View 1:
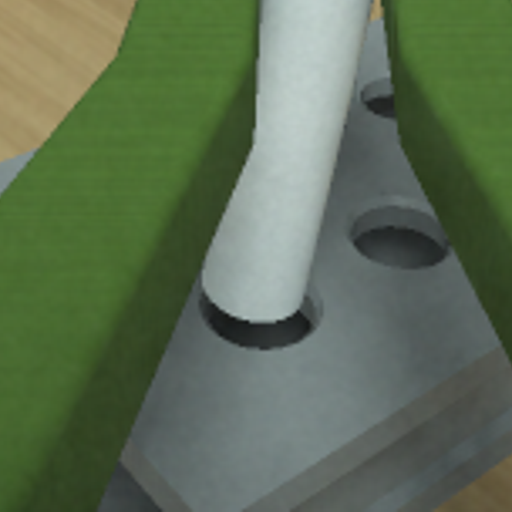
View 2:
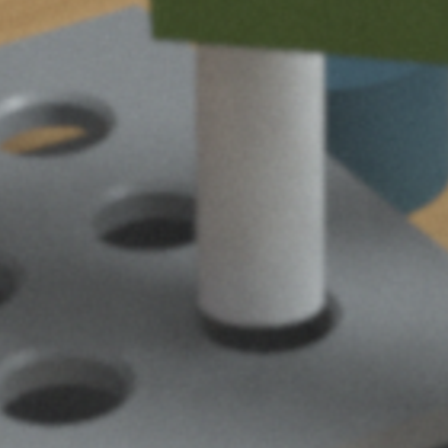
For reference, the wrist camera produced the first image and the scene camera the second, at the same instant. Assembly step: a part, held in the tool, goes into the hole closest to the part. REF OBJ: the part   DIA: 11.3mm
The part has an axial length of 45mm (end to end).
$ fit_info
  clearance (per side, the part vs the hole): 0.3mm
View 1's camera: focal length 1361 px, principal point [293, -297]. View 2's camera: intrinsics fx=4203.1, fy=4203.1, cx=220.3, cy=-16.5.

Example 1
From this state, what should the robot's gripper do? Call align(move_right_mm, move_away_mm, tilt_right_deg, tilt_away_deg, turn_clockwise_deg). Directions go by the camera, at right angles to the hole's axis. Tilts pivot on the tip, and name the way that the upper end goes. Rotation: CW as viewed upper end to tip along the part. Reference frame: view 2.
align(0.6, 1.0, -2, -7, 0)
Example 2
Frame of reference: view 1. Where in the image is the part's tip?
[252, 284]
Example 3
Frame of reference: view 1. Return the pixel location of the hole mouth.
[261, 304]
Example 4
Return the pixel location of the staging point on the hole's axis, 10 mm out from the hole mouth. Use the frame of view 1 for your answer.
[266, 225]
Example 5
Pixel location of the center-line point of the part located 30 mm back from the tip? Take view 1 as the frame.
[307, 41]
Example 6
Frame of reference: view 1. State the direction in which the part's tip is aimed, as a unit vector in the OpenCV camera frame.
[-0.19, 0.94, 0.27]
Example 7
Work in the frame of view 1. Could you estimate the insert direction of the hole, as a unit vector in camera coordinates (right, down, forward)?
[-0.06, 0.96, 0.27]
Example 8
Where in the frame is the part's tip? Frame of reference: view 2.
[260, 299]
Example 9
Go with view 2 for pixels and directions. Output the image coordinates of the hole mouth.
[267, 314]
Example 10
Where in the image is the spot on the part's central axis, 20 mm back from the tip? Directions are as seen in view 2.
[259, 92]
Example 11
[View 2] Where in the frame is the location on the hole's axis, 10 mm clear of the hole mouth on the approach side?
[264, 219]
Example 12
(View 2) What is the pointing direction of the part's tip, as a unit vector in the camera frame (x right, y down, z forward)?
[0.01, 0.94, 0.34]
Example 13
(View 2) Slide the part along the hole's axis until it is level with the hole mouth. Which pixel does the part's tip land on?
[261, 320]
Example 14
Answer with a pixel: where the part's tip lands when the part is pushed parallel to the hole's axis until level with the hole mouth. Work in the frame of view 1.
[251, 301]
